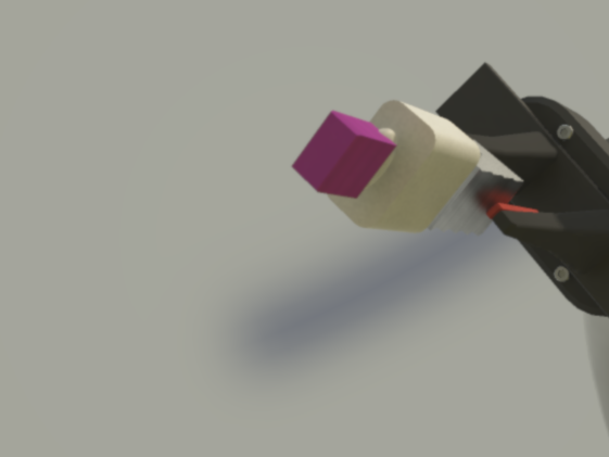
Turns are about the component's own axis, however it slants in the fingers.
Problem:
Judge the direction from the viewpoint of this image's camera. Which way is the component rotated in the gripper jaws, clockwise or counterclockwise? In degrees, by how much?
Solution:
9° counterclockwise

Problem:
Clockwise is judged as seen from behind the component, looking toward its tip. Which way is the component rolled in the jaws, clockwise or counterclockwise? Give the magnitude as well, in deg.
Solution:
9° clockwise
